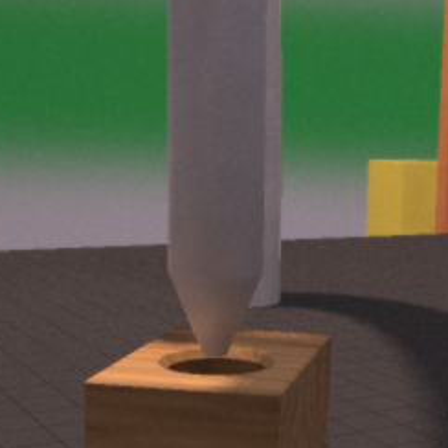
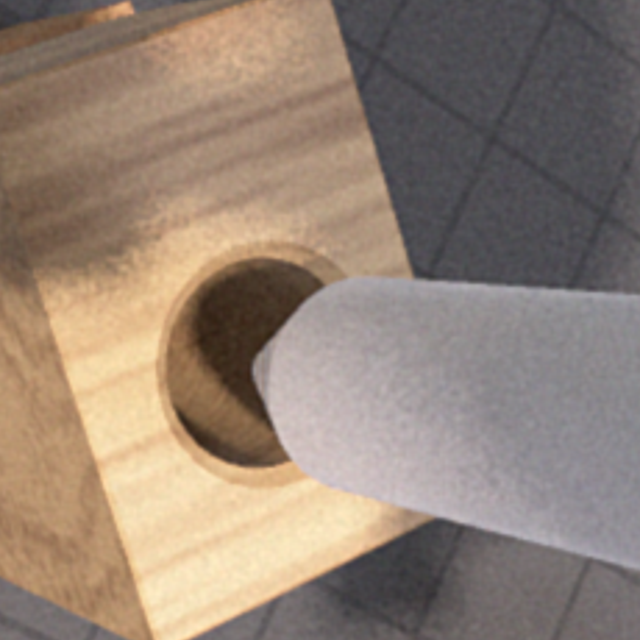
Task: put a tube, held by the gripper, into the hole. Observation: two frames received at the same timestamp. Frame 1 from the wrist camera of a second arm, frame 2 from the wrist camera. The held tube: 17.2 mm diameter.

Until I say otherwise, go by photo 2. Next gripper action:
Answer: It's lined up and straight, so push it straight in.
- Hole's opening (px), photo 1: [216, 361]
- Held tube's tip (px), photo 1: [215, 354]
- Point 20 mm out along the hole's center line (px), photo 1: [217, 254]
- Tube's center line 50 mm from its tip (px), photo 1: [217, 77]
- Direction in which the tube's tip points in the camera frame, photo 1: [-0.03, 0.98, 0.17]
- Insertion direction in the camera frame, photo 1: [-0.03, 0.98, 0.17]
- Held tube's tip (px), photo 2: [275, 369]
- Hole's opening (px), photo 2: [269, 364]
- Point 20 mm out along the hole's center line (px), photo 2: [387, 383]
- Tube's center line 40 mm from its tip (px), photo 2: [544, 414]
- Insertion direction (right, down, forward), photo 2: [-0.47, 0.00, 0.88]
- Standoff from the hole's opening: 1.3 mm
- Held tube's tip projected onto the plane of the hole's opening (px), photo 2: [268, 368]
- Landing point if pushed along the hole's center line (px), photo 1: [215, 361]
